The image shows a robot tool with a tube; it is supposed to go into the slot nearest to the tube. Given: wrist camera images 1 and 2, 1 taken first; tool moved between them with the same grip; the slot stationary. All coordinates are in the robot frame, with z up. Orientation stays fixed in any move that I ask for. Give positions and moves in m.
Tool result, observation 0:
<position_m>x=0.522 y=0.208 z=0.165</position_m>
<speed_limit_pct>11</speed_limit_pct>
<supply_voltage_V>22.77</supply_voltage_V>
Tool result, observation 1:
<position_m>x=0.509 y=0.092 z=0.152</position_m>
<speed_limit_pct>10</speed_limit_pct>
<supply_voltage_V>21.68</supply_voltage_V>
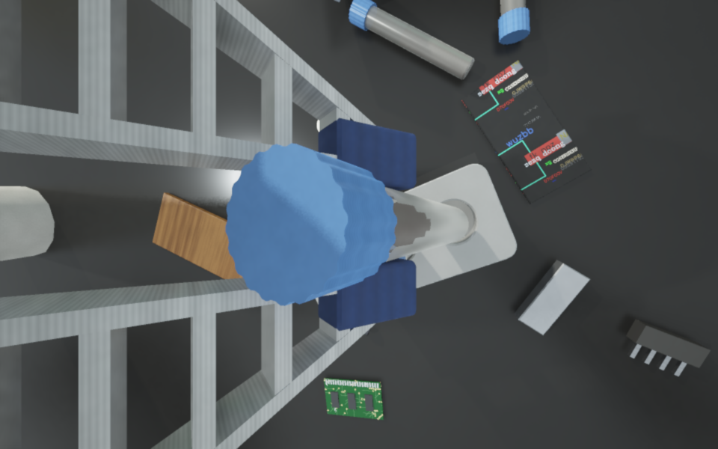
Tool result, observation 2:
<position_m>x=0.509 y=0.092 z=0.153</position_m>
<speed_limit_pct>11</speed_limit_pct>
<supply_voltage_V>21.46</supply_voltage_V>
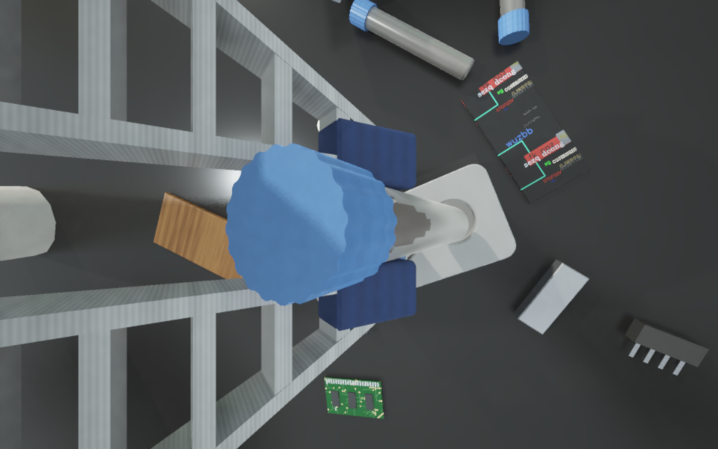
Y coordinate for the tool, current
0.092 m
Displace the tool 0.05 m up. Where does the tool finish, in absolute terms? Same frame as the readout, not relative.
x=0.509 y=0.092 z=0.203
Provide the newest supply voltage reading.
21.46 V
